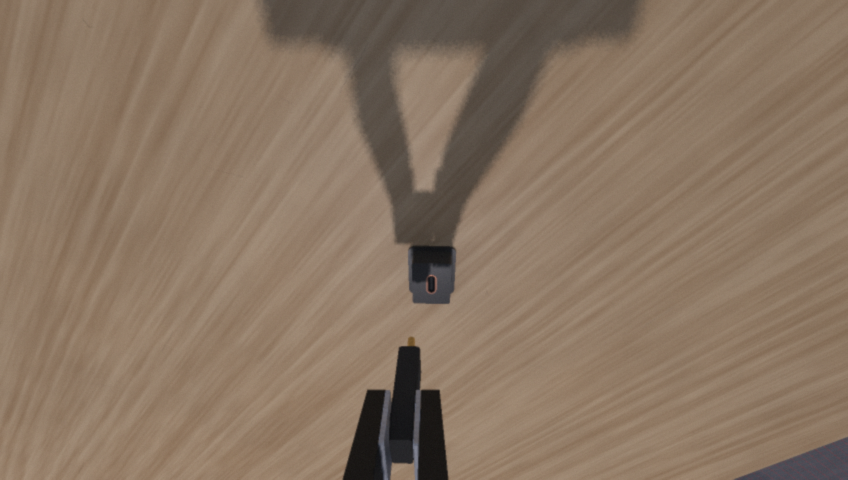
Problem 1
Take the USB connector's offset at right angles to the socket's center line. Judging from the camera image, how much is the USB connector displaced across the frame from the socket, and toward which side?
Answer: 6.4 mm toward the left
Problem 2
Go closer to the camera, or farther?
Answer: Closer.
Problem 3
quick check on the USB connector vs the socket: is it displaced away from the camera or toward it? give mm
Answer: away from the camera, 7.8 mm
